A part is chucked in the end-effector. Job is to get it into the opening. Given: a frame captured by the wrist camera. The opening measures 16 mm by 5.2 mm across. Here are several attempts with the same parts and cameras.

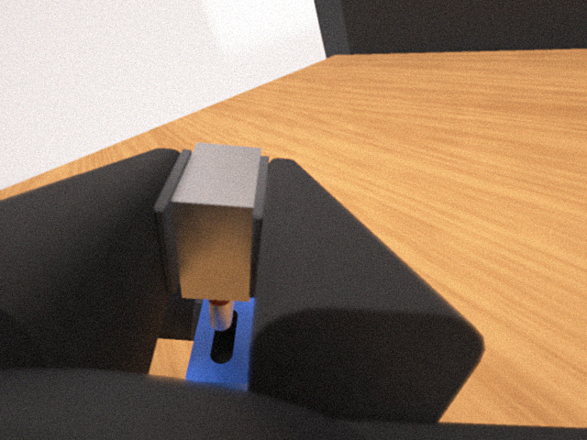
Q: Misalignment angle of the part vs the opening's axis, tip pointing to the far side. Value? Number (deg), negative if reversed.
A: 0
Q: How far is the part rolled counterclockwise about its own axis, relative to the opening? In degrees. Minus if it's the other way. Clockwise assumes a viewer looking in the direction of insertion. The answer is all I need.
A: 0
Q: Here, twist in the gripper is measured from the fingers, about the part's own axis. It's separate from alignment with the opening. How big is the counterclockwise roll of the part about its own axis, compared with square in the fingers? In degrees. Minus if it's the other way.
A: 0
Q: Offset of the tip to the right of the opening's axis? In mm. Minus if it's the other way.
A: 0.0
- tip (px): (224,303)
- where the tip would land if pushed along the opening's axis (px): (224,334)
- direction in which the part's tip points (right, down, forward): [-0.10, 0.79, 0.60]
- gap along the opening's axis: 11.2 mm

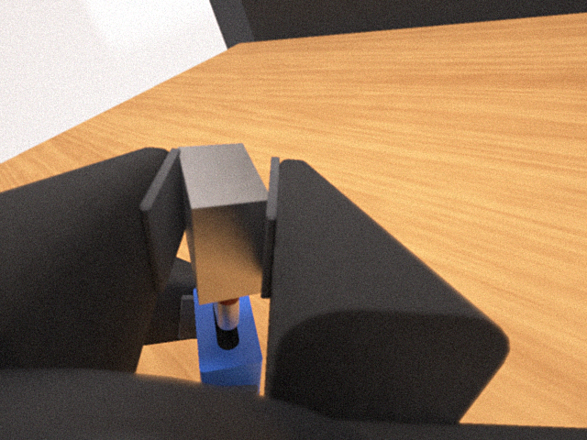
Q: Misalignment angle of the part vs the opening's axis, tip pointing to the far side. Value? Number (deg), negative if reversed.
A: 0
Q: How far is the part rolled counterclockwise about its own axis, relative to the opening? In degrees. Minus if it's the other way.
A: 5
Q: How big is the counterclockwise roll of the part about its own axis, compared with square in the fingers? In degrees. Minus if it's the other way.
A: 19
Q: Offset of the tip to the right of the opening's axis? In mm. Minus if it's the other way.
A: -0.4
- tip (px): (223,303)
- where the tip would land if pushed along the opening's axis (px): (223,329)
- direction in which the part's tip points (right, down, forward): [-0.10, 0.79, 0.60]
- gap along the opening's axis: 9.2 mm

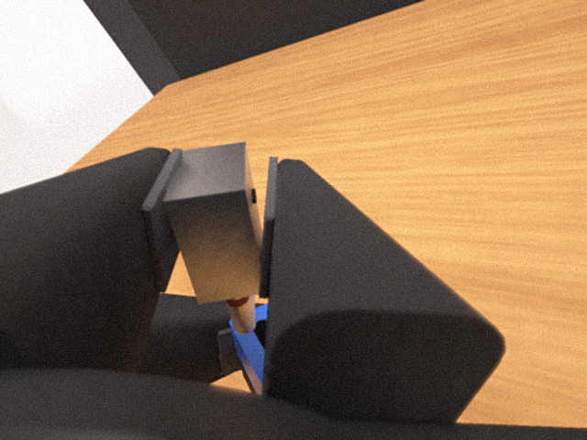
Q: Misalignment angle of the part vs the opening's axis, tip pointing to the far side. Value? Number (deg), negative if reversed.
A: -2
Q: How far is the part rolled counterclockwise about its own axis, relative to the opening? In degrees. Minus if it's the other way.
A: -22
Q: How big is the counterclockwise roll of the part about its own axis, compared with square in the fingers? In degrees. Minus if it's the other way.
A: 5
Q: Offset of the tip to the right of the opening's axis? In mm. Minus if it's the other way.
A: -4.5
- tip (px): (245,308)
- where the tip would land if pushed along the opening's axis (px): (255,353)
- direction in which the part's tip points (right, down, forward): [0.11, 0.83, 0.54]
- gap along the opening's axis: 16.1 mm

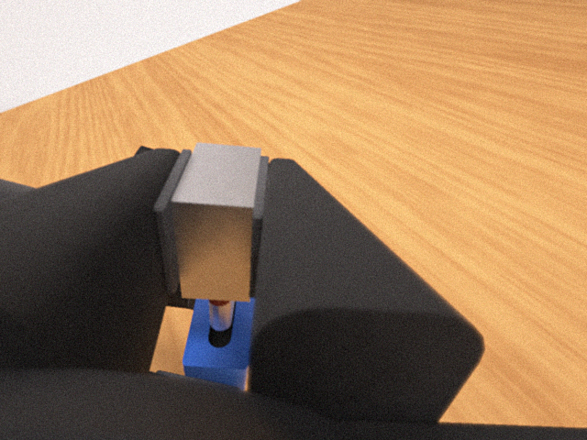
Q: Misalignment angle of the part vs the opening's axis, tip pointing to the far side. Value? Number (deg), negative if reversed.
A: -9
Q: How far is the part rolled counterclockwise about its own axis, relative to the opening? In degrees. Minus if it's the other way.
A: 0
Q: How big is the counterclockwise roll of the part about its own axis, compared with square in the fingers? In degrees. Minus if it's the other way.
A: 0
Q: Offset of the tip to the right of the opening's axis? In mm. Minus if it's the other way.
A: 0.2
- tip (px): (224,303)
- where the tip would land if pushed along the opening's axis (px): (224,314)
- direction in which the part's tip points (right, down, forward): [-0.10, 0.79, 0.60]
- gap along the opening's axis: 4.9 mm

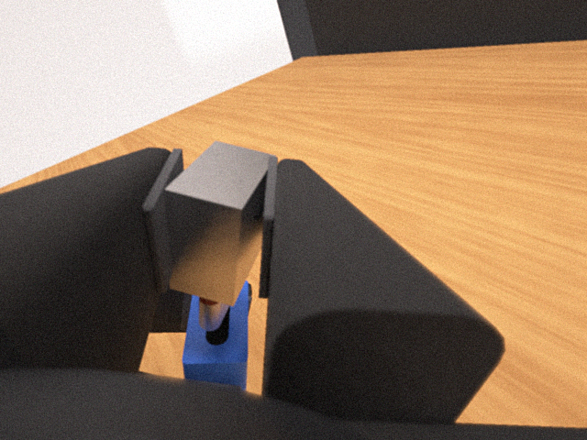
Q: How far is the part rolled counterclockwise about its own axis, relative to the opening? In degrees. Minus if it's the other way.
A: -18
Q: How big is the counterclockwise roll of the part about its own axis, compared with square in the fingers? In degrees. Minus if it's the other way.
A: -14
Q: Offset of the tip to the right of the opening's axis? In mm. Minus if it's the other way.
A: 0.2
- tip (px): (219,305)
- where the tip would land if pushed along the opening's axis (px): (219,325)
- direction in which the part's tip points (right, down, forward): [-0.15, 0.80, 0.58]
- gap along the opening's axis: 7.1 mm
